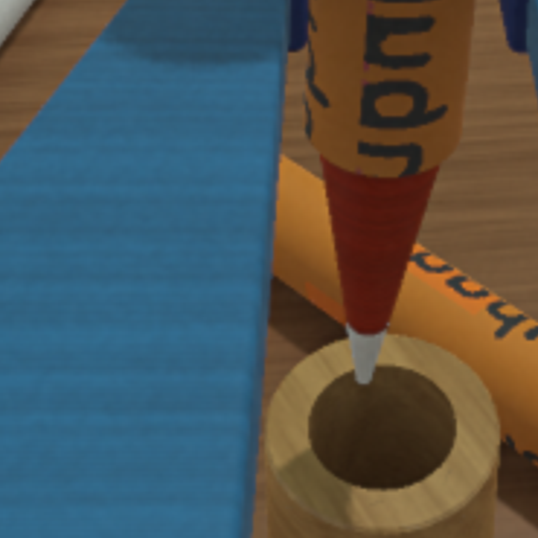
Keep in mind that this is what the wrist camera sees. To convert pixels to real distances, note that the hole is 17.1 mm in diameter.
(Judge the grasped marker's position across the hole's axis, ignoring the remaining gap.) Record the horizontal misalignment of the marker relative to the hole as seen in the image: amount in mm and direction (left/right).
2 mm left

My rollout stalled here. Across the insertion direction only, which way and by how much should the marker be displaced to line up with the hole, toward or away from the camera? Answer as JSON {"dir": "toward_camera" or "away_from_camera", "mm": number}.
{"dir": "toward_camera", "mm": 2}

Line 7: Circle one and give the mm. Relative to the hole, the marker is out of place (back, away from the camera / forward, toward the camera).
Back, away from the camera, 2 mm

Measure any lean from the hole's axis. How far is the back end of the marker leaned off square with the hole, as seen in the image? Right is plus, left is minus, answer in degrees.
3°
